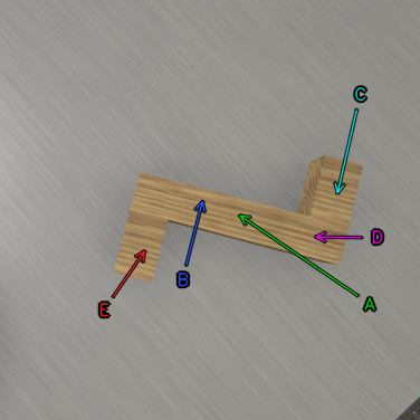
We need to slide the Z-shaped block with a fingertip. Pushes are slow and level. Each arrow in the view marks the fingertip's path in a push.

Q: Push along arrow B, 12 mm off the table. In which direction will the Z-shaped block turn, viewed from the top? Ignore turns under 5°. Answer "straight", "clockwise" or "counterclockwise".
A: clockwise
